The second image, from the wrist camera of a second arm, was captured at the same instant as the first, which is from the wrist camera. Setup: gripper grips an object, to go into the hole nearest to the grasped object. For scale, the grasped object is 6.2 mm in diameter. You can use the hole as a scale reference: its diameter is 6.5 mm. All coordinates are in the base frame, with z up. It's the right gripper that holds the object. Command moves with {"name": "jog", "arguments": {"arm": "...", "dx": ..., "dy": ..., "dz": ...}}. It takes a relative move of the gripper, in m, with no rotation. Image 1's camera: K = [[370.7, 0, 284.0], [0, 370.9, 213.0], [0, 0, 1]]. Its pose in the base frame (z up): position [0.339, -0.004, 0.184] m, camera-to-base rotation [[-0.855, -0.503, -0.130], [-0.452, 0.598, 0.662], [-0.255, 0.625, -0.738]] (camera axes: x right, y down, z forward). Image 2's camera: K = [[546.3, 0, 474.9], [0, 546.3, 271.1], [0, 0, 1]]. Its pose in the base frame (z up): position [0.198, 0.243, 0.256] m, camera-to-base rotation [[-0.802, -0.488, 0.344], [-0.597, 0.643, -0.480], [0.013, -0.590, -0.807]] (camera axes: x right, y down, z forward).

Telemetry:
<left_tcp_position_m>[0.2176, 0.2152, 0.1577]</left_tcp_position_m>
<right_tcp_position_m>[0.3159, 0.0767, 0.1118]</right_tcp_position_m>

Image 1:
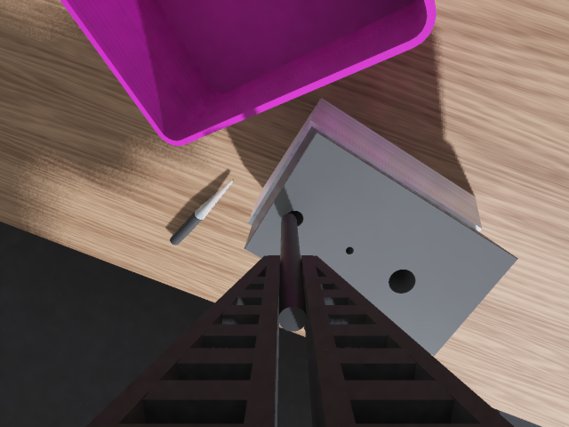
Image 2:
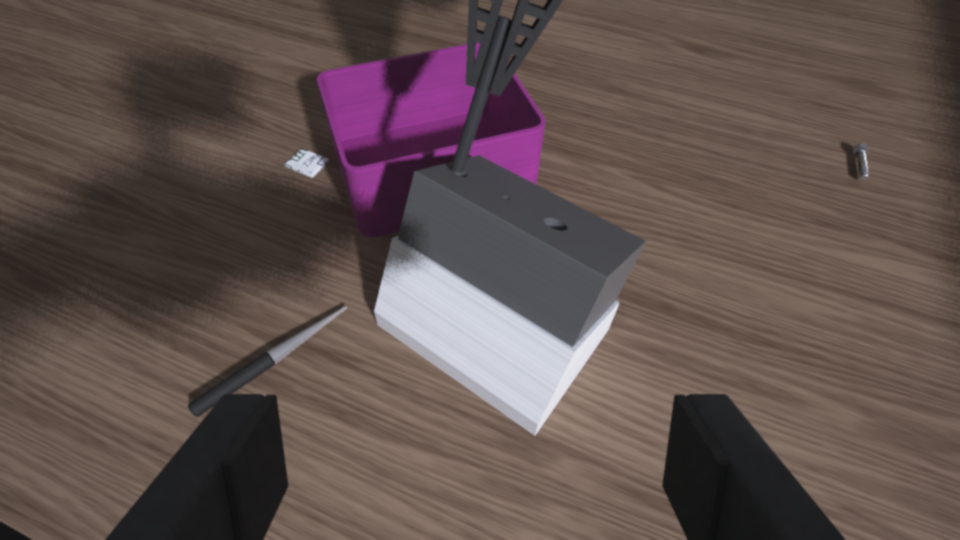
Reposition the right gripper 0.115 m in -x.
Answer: {"name": "jog", "arguments": {"arm": "right", "dx": -0.1150, "dy": 0.0000, "dz": 0.0000}}
